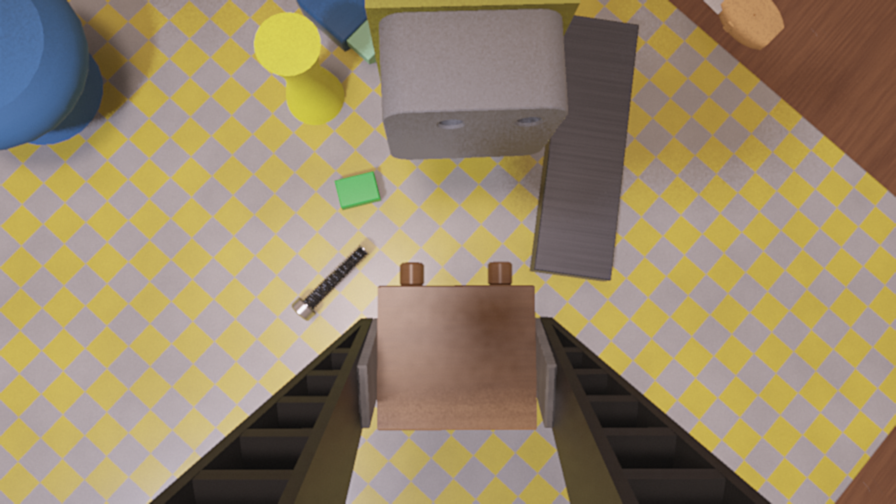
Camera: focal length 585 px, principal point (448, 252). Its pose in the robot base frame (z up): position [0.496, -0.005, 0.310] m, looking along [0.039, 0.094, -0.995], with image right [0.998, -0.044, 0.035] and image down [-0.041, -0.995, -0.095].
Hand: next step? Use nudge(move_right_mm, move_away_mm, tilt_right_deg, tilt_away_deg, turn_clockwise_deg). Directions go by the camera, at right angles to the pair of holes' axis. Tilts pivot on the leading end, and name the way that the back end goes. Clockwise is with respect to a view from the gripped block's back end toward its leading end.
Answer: nudge(11.5, 15.4, 2, -1, 3)
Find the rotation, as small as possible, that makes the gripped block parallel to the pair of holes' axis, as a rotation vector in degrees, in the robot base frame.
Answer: [-1, 0, 2]
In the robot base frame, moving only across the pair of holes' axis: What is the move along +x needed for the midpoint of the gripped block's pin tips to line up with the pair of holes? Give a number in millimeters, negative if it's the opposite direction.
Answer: 13
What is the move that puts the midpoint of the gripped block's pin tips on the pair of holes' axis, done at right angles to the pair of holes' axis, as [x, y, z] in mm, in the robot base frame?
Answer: [12.9, 0.0, -14.3]
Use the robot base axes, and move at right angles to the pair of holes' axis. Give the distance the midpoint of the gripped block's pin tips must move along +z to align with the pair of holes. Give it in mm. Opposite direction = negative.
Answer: -14
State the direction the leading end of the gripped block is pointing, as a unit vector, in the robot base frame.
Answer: [0.04, 1.00, 0.02]
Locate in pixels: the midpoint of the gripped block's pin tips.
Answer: (455, 262)
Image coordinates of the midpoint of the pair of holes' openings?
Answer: (490, 123)
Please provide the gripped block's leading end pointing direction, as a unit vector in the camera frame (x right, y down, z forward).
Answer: [-0.01, -1.00, 0.07]
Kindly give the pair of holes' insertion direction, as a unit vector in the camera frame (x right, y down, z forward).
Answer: [-0.04, -0.99, 0.09]
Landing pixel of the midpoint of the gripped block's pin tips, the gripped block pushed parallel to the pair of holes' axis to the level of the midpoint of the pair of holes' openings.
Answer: (448, 108)
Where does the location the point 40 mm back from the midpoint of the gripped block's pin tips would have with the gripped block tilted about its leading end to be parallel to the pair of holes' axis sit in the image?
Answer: (462, 416)
